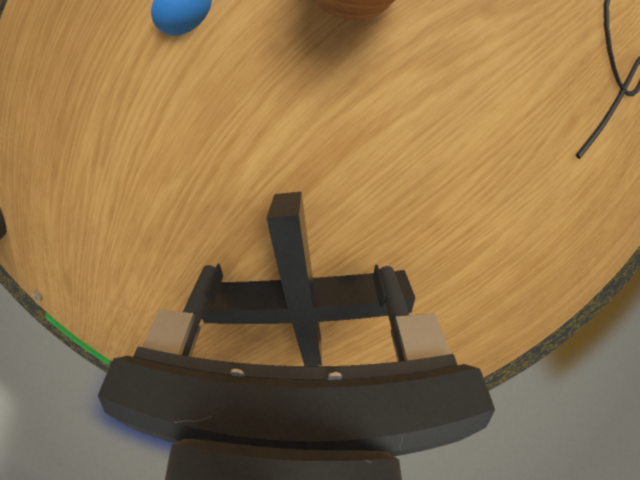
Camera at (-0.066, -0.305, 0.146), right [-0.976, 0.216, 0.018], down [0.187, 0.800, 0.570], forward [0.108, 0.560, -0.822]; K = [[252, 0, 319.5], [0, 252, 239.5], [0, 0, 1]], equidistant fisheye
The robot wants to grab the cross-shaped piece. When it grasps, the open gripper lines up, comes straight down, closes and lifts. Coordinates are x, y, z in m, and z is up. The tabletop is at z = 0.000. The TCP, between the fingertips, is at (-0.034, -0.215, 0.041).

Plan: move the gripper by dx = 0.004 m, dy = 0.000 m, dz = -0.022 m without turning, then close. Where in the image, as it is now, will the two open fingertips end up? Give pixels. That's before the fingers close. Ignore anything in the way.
(226, 249) and (361, 249)

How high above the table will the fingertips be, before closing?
0.019 m

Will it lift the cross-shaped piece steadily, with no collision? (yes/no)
yes
